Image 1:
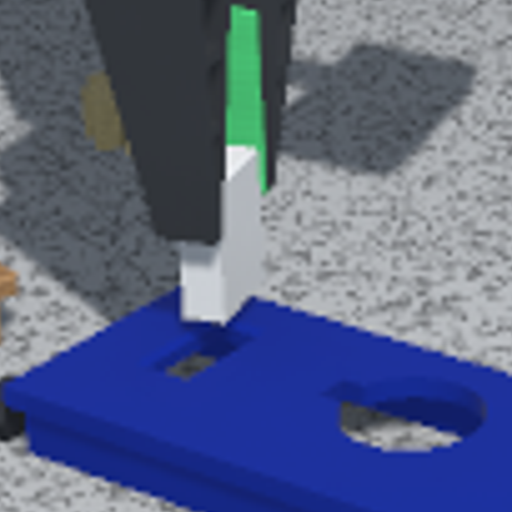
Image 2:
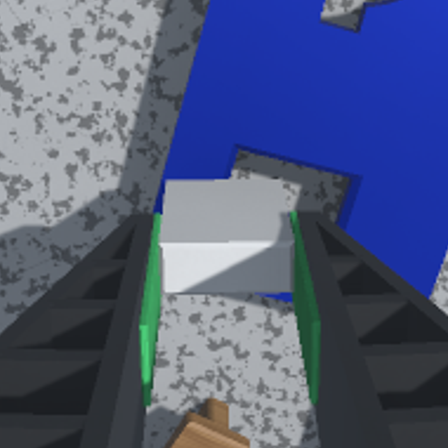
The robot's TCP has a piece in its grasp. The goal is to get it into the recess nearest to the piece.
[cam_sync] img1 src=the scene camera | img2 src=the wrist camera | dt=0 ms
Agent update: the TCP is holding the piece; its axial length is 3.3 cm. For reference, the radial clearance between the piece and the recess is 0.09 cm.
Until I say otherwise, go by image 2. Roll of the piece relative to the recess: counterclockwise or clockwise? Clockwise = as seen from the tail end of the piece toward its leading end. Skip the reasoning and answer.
Counterclockwise

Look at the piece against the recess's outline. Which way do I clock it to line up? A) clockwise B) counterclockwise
A
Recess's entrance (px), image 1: (202, 346)
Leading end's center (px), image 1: (225, 301)
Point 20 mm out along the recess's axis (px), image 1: (196, 263)
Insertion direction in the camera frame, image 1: [-0.02, 0.89, 0.45]
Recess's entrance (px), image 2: (289, 192)
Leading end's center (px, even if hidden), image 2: (224, 201)
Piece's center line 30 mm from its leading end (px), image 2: (226, 263)
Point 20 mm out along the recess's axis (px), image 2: (297, 229)
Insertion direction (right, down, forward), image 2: [0.02, -0.27, 0.96]
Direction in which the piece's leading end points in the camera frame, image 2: [0.02, -0.27, 0.96]
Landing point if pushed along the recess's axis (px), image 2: (223, 192)
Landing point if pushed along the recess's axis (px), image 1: (226, 320)
